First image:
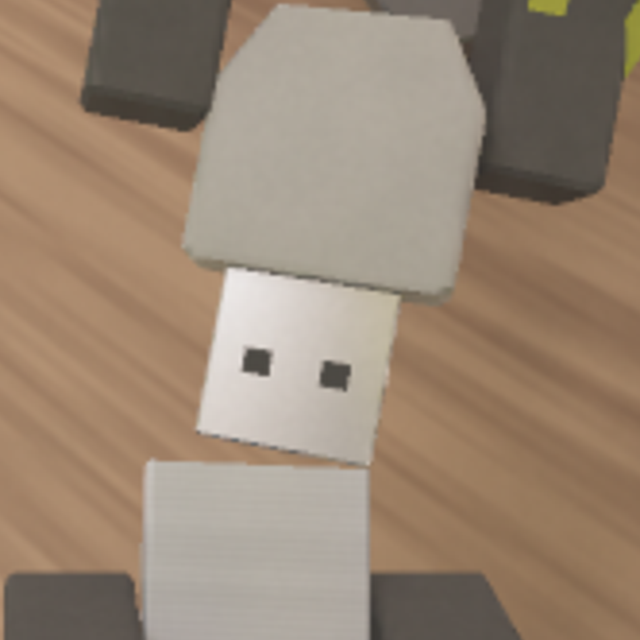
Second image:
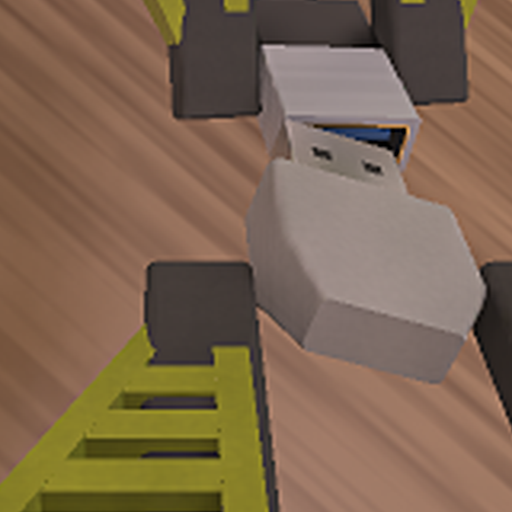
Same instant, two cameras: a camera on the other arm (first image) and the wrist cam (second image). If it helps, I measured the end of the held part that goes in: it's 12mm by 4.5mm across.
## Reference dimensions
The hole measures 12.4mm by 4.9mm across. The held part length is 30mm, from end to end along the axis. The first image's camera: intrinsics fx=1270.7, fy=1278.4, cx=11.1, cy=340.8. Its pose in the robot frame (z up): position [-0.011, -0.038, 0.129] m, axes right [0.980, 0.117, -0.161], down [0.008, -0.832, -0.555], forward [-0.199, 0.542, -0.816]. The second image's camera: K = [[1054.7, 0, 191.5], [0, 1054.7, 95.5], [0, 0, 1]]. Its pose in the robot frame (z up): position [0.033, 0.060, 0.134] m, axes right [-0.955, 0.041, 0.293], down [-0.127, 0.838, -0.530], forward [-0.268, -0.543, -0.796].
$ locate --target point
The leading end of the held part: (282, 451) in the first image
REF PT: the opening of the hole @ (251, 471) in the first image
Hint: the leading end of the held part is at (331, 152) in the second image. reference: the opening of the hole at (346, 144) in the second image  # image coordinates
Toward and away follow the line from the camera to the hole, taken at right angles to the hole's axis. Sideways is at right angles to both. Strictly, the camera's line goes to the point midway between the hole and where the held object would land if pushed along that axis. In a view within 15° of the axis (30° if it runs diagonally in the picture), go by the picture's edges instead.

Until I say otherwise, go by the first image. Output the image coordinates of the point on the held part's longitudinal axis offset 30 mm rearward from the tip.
(361, 29)

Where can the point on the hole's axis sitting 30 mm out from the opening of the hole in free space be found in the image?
(256, 67)

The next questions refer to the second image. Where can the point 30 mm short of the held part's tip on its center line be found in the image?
(382, 339)

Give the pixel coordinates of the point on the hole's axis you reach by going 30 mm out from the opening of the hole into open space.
(442, 373)

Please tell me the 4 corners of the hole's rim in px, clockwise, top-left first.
(294, 125), (407, 127), (396, 163), (285, 161)

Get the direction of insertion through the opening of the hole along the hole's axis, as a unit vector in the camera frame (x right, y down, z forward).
[-0.15, -0.59, 0.80]

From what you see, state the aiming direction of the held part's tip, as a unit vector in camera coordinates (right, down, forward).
[-0.01, -0.43, 0.90]

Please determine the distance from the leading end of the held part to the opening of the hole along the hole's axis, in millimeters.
1 mm

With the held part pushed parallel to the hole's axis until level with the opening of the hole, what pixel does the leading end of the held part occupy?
(327, 143)

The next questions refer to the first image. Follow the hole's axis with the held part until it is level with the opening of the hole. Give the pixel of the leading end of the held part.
(282, 472)

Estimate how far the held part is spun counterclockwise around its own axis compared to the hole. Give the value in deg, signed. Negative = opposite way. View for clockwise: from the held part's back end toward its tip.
-12

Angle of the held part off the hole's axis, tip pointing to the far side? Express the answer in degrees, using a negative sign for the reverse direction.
+9

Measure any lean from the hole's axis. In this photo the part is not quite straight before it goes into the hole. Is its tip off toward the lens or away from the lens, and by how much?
Away from the lens, 9°

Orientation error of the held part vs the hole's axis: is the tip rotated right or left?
left

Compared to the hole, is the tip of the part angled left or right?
Left.

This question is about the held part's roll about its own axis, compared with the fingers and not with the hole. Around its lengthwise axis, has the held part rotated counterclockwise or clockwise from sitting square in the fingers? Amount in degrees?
clockwise, 18°

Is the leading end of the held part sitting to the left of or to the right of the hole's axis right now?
right

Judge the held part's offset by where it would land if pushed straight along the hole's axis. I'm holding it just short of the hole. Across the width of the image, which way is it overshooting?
To the right.
